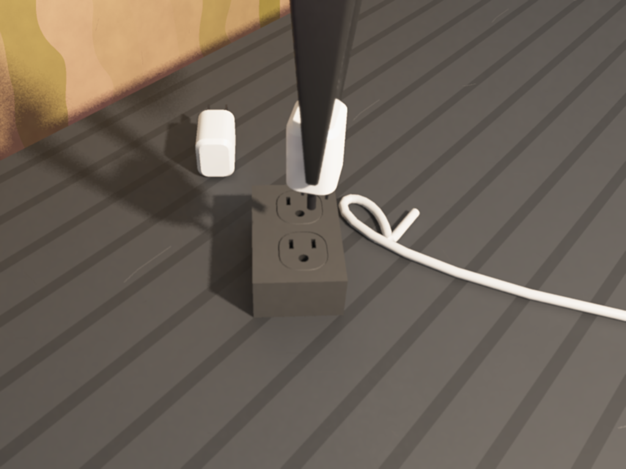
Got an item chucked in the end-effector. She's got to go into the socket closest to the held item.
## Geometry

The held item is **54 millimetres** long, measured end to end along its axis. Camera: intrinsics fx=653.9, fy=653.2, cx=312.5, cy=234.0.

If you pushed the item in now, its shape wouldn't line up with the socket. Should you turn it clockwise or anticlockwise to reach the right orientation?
Turn it anticlockwise.
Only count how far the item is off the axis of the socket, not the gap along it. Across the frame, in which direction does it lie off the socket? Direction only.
right
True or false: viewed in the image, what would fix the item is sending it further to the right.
False
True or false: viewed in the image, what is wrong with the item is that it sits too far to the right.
True
